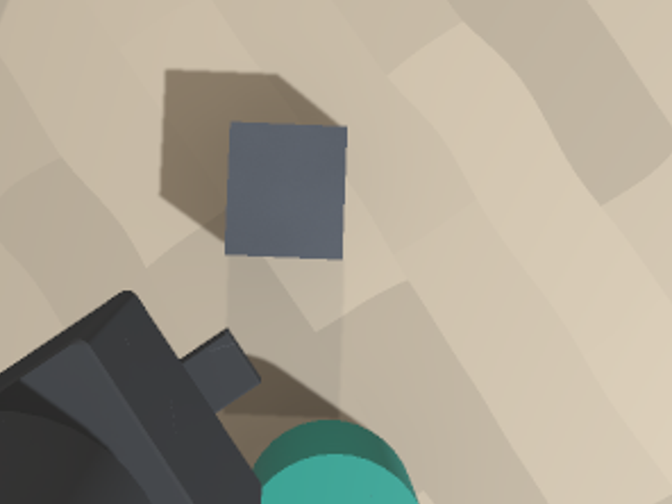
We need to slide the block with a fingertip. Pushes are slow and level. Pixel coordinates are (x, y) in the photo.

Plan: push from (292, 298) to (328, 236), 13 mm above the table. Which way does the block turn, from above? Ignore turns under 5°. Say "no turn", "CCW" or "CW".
CCW

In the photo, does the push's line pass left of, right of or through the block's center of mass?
Right of it
